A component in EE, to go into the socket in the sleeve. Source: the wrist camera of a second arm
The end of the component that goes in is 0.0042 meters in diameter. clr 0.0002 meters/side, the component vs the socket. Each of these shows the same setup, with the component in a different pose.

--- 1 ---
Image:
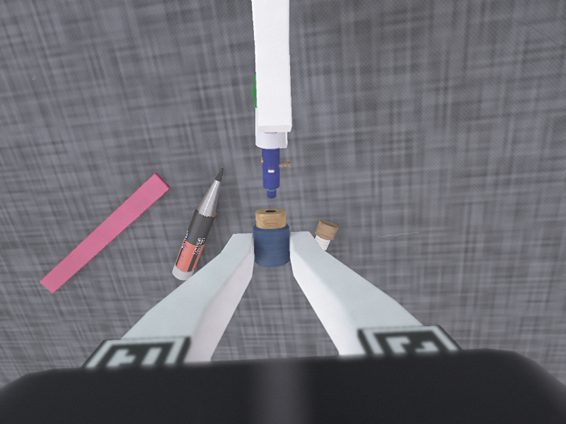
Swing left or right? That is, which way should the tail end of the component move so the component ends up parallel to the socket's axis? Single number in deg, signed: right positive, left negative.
-1
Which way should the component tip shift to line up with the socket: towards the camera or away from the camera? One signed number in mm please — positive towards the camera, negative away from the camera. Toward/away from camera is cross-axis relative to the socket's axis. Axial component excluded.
3.0

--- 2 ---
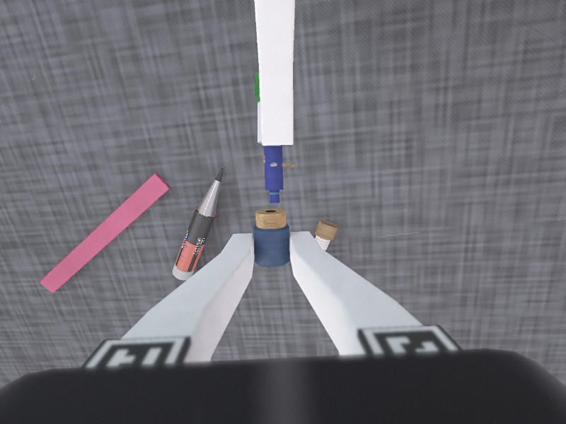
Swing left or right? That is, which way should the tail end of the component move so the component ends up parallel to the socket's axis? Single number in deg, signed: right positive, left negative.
0
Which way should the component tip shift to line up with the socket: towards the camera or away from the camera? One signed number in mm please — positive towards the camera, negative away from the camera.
-10.6
